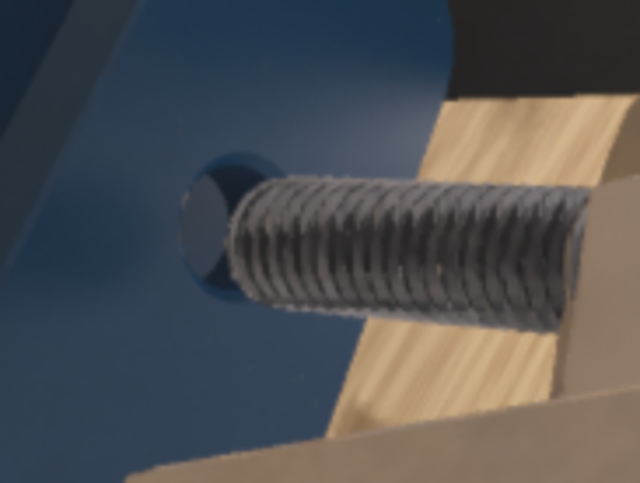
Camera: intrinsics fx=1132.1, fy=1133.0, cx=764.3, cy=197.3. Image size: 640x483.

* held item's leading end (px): [278, 241]
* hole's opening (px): [243, 227]
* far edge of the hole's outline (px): [292, 229]
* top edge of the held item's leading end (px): [282, 177]
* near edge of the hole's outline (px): [189, 225]
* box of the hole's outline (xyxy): [189, 164, 292, 291]
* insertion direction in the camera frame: [-0.92, -0.01, 0.39]
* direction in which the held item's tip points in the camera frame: [-0.91, -0.03, 0.42]
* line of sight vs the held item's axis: 42 deg
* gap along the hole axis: 9 mm
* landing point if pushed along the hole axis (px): [188, 239]
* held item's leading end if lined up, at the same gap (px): [330, 229]
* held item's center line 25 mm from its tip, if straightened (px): [563, 250]
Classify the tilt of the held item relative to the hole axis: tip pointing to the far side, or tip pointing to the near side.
far side
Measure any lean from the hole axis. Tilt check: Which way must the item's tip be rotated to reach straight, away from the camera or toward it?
The tip must be rotated 2° toward the camera.
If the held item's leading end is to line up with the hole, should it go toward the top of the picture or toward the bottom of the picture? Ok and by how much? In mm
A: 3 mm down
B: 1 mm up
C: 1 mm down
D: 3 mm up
B
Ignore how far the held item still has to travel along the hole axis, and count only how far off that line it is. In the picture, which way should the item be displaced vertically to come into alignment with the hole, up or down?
Up
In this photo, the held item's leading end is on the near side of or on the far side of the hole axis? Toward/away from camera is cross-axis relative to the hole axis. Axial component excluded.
near side
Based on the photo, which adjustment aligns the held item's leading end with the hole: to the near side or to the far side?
far side
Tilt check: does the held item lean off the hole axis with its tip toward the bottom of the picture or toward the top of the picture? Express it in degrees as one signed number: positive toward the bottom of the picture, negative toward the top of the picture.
-1
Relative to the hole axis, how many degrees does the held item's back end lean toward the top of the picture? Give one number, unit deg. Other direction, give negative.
-1
